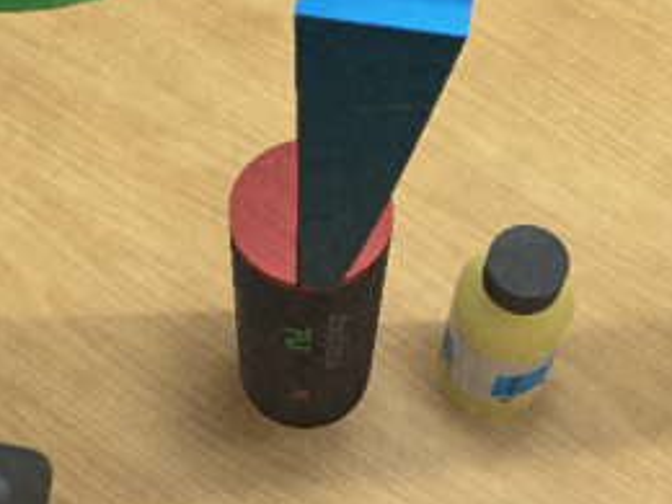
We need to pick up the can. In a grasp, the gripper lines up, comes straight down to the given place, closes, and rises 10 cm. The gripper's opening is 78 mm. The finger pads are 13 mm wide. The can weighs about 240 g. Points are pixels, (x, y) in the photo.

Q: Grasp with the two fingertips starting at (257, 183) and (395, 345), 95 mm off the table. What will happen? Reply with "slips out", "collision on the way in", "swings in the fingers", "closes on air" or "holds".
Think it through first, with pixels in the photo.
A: Way in: clear.
The fingers overlap it by 39 mm from their tips.
Width at the pads: 52 mm
Once gripped, the pads press on it head-on.
Weight: about 240 g
Center of mass: (307, 298), 5 mm horizontally from the middle of where it's gripped
The pads can hold that.
Answer: holds
